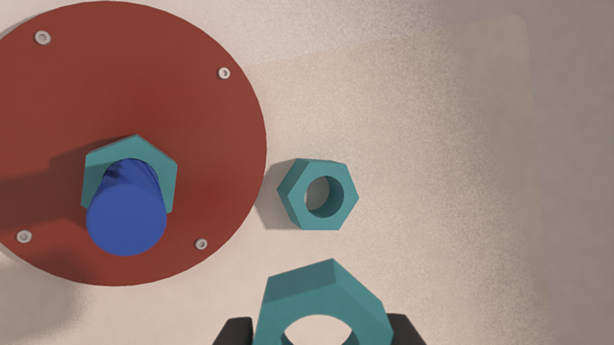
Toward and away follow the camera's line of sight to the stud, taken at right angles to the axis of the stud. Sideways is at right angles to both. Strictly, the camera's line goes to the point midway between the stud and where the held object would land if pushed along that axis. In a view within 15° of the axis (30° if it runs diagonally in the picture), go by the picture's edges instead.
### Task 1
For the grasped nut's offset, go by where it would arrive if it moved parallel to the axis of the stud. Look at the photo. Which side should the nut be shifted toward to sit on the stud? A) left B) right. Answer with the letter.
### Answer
A
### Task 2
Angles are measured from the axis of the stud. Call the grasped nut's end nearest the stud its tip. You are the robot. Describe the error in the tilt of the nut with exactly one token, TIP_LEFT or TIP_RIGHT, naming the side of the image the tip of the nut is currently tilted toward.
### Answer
TIP_RIGHT
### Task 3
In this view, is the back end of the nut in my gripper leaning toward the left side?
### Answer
Yes
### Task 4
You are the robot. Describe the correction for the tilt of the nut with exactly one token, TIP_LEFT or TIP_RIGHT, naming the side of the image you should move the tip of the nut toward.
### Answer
TIP_LEFT
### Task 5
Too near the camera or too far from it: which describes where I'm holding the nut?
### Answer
Too far from it.
